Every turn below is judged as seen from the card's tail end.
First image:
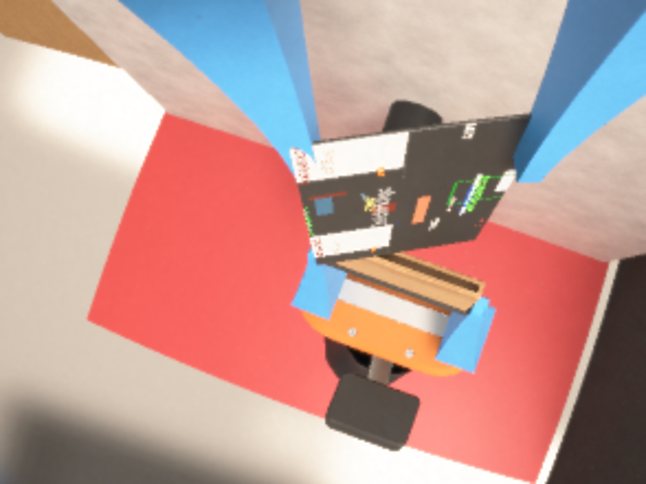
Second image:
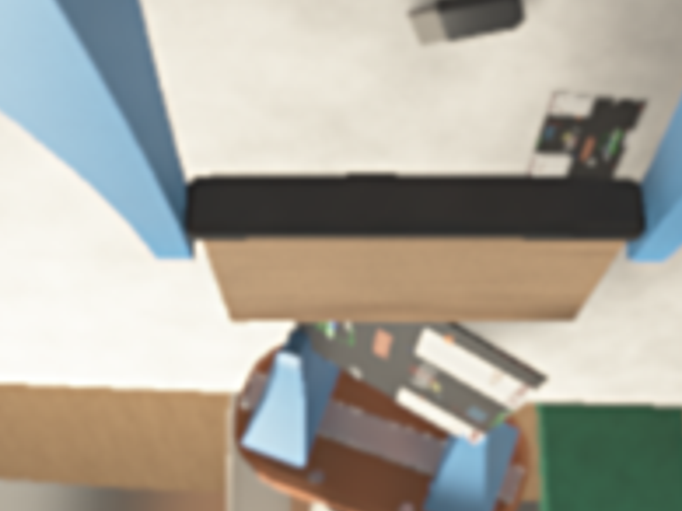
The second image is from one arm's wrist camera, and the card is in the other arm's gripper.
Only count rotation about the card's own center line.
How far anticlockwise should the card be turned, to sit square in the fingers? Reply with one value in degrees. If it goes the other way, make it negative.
-10
